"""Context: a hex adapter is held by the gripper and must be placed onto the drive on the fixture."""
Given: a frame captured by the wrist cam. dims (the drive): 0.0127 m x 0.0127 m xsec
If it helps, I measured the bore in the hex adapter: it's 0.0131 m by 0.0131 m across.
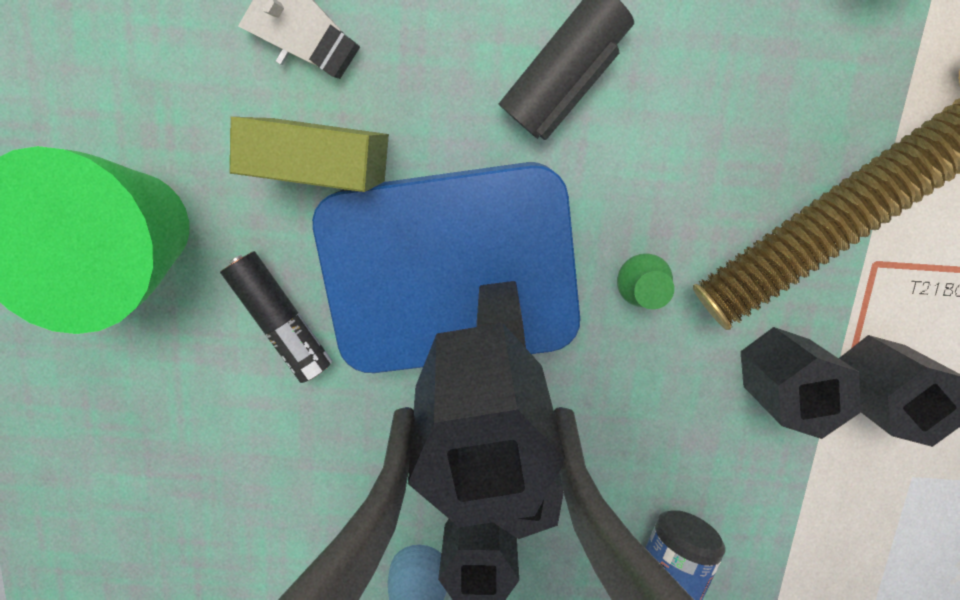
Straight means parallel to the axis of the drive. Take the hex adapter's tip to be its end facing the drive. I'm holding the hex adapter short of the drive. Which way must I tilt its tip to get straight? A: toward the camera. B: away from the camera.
B

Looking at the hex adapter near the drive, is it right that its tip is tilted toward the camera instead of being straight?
Yes

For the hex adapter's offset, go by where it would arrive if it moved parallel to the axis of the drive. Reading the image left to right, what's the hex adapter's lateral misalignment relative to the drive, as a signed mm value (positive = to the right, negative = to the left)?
-6 mm

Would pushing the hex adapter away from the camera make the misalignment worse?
No

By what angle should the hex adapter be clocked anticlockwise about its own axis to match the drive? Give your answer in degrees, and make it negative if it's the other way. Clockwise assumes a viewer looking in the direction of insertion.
-1.4

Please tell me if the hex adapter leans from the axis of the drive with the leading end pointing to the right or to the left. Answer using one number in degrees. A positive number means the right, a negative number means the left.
-3.8
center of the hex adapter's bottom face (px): (478, 375)
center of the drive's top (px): (502, 344)
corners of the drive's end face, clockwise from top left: (475, 325), (522, 319), (527, 362), (482, 368)
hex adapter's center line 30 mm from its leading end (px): (486, 462)
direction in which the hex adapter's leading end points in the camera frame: [-0.05, -0.44, 0.89]
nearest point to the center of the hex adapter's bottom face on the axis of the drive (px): (503, 378)
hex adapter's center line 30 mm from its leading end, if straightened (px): (475, 438)
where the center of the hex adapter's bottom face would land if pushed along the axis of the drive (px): (480, 341)
